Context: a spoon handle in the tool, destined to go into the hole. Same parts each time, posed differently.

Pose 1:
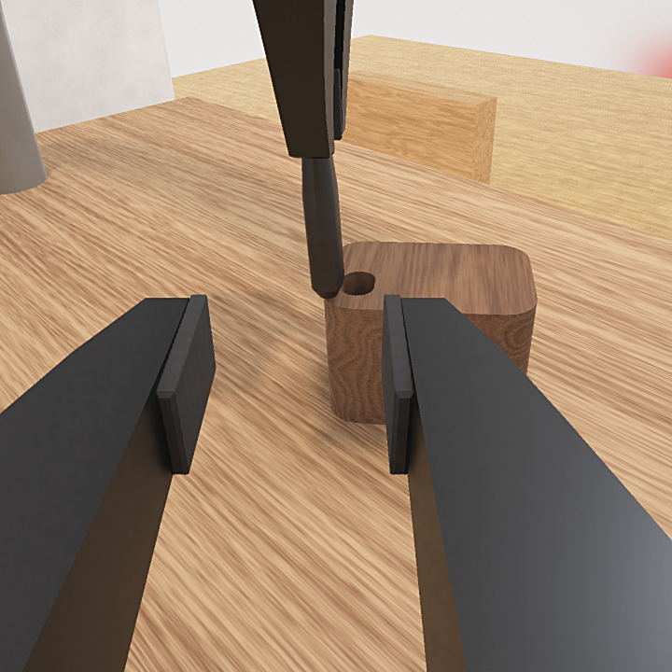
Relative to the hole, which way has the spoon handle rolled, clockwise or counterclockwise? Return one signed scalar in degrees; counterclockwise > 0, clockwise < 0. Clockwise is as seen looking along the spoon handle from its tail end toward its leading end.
-2
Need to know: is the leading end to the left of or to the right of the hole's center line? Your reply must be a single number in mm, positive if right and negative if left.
-10.1
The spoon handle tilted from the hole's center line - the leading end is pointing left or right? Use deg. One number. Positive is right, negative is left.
2
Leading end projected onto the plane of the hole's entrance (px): (329, 296)

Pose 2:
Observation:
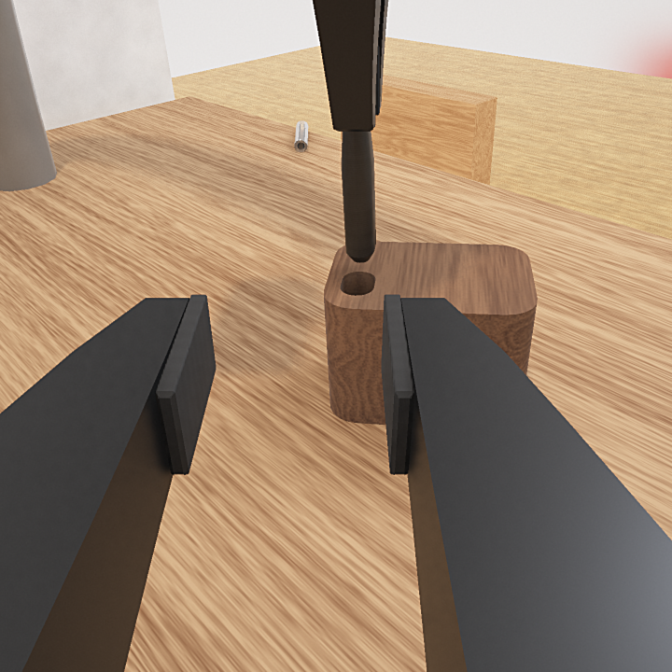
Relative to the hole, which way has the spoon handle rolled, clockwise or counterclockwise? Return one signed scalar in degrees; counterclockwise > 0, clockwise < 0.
0
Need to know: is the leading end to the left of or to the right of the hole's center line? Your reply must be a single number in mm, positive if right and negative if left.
1.5
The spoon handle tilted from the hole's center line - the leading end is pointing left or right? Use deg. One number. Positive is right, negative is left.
1
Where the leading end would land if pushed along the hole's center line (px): (361, 268)

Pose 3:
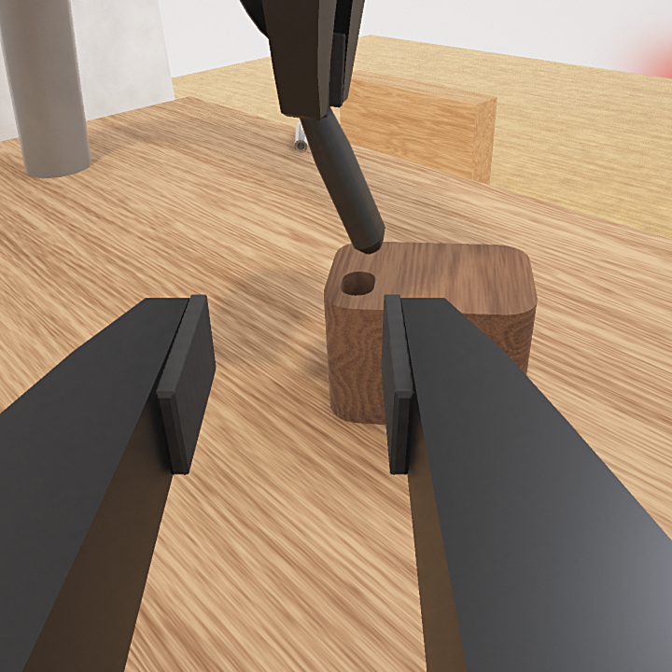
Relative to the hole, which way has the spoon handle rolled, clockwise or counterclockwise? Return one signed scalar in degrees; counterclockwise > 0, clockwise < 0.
-9
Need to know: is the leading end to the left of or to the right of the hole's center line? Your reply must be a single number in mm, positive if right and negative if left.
5.7
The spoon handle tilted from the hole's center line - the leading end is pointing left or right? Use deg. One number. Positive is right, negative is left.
21
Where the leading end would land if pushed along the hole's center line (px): (374, 281)

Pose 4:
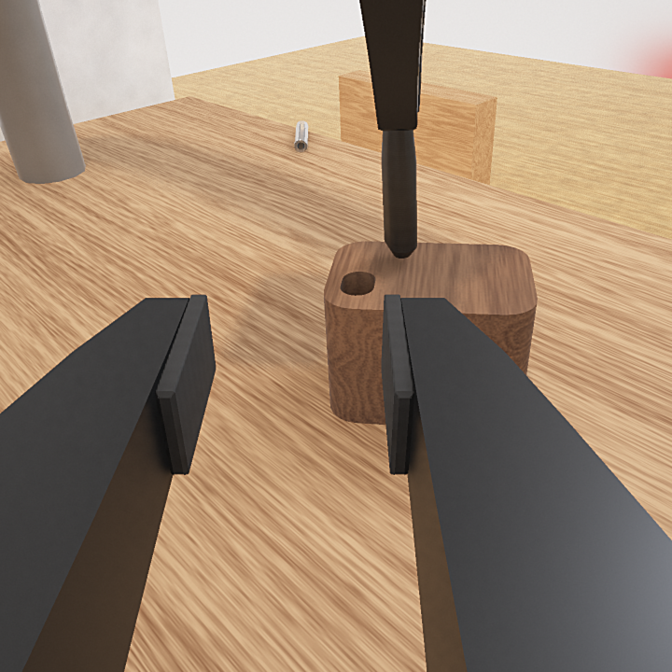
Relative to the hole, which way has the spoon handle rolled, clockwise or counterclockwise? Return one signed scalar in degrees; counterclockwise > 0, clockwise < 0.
22
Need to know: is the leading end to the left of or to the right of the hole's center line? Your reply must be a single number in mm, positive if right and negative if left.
15.4
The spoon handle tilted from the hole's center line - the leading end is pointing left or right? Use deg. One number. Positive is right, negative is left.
2
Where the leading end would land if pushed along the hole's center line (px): (400, 259)

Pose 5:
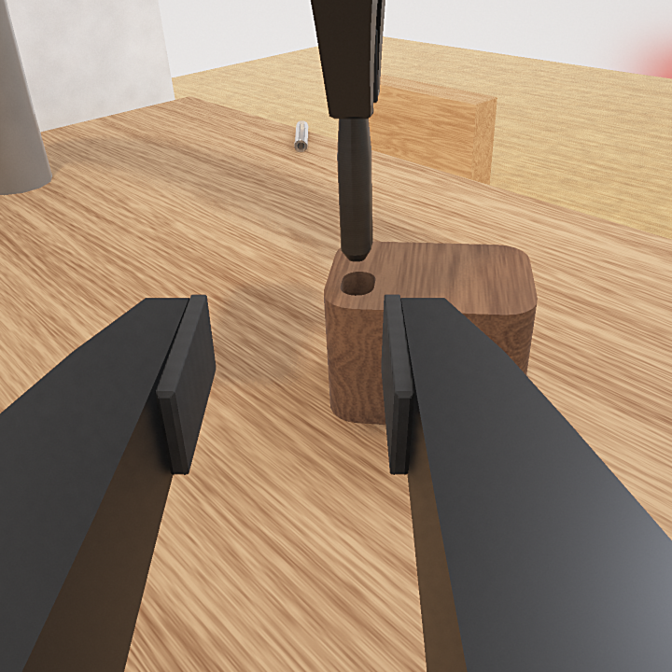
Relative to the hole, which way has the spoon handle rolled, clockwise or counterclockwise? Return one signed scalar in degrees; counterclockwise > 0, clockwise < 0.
0
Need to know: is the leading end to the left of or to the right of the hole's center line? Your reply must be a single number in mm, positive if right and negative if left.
0.0
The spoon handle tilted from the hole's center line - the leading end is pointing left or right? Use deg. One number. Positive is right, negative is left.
0
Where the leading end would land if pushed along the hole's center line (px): (358, 283)

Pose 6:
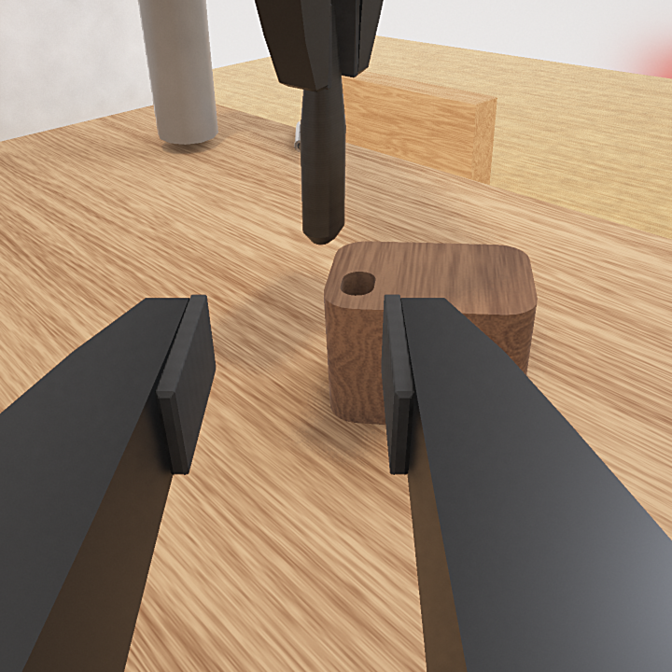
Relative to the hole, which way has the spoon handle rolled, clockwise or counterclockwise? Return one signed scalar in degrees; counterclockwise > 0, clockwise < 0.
-25
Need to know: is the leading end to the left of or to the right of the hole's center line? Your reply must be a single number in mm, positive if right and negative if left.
-10.8
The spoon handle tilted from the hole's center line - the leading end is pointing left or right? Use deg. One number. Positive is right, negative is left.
-3
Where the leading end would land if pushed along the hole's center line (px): (327, 298)

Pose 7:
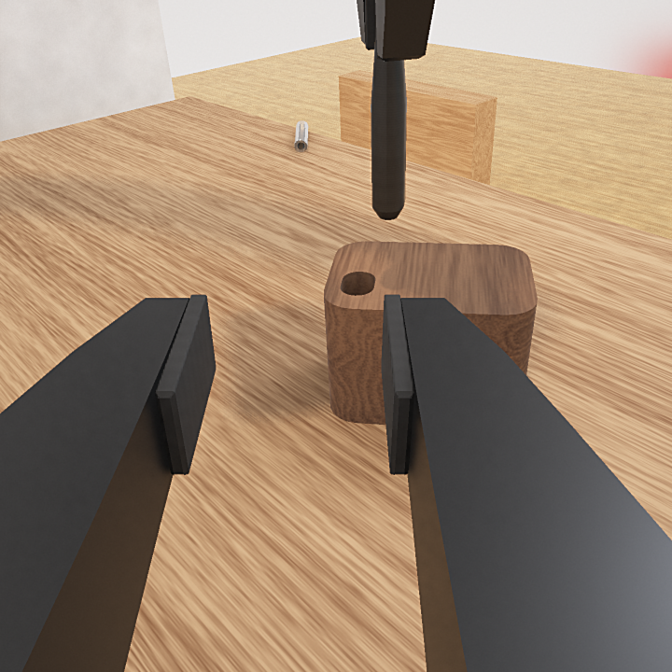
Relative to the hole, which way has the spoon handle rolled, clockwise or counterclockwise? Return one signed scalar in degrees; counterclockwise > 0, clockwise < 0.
0
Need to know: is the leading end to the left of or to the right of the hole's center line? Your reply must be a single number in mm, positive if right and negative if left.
10.7
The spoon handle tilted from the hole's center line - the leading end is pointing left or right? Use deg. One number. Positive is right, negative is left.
0
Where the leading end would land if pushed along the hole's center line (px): (388, 285)

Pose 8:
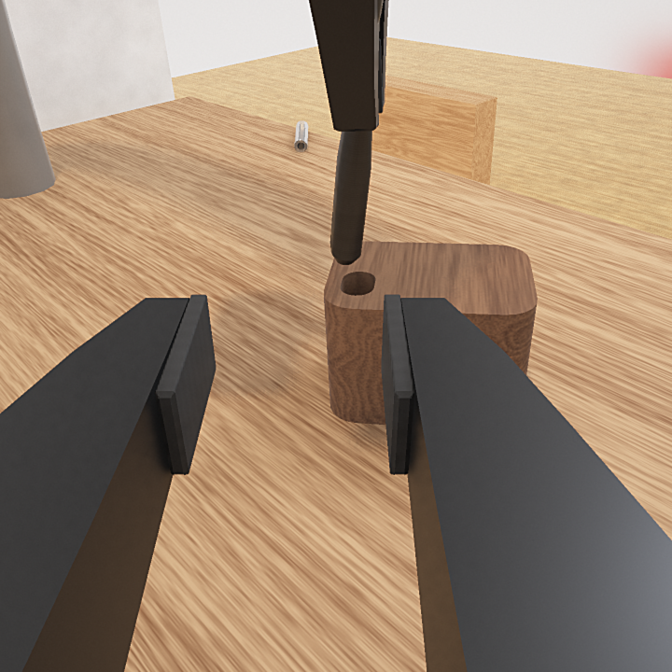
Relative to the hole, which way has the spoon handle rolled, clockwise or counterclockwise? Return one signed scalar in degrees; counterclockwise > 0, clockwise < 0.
13
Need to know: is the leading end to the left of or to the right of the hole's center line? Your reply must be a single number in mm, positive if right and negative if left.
-4.4
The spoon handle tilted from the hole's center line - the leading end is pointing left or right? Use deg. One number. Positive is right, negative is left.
-7
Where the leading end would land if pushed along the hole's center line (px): (345, 282)
